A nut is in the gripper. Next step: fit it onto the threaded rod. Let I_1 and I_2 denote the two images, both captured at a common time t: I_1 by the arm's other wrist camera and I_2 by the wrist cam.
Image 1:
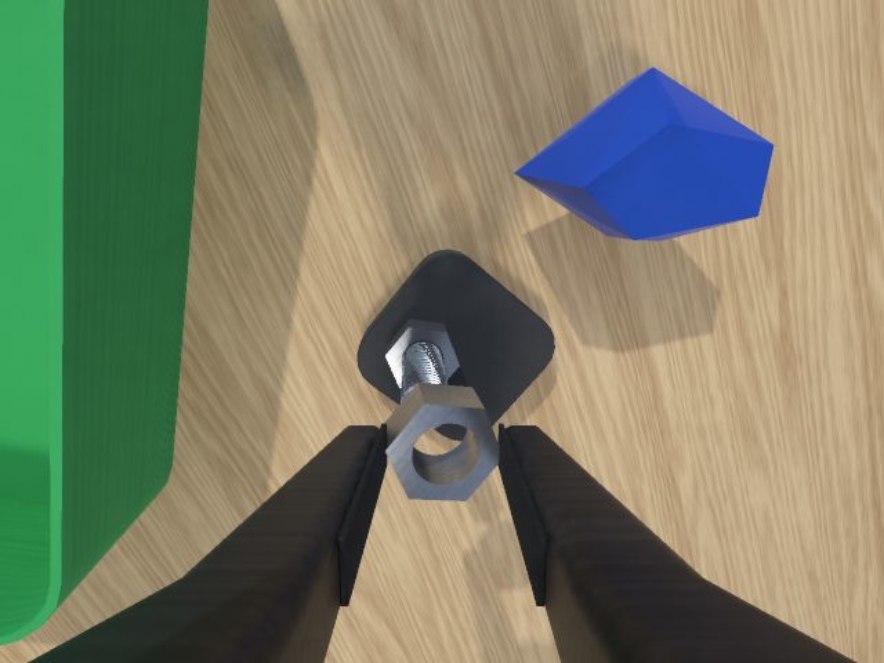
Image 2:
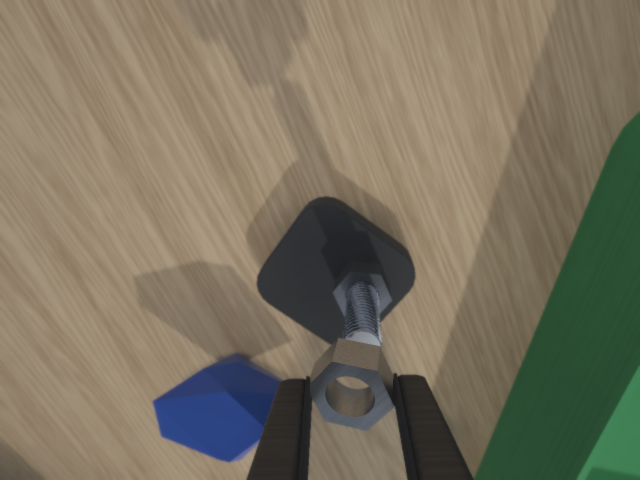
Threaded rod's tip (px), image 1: (426, 407)
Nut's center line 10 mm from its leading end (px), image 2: (349, 396)
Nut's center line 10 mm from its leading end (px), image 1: (446, 454)
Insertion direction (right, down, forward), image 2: [0.10, -0.34, 0.93]
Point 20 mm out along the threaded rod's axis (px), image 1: (429, 456)
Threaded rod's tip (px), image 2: (362, 347)
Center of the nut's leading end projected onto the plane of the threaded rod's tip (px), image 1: (435, 406)
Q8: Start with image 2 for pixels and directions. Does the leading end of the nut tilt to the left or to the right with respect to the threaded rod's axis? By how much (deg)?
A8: Right, 6°
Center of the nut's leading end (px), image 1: (437, 427)
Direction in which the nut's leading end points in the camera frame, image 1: [-0.17, -0.27, 0.95]
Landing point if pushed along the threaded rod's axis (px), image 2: (355, 348)
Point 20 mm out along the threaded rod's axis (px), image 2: (361, 396)
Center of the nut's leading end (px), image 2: (354, 370)
